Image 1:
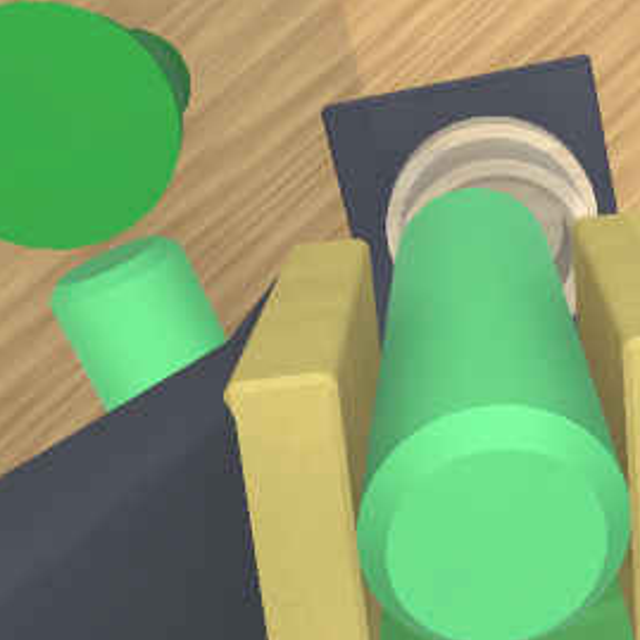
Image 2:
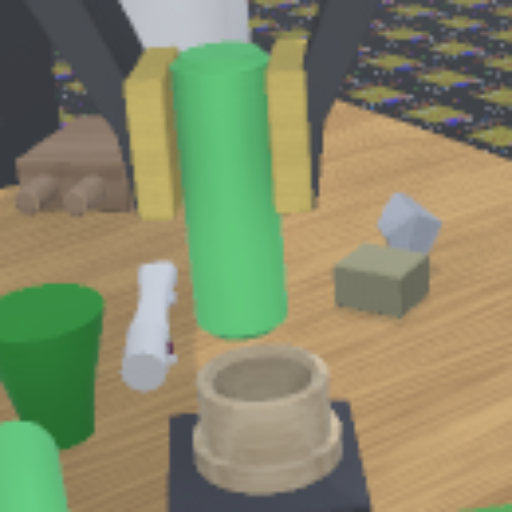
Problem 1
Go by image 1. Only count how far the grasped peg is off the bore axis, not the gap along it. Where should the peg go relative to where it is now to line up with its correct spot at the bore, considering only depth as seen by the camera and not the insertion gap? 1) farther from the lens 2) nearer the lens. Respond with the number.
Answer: 1

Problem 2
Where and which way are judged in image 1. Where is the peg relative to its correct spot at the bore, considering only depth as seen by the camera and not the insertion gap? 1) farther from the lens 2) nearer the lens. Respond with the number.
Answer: 2

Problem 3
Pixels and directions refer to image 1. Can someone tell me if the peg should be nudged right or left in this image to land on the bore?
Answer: It should be nudged right.

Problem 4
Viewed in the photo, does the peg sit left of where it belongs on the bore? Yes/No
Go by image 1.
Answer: Yes
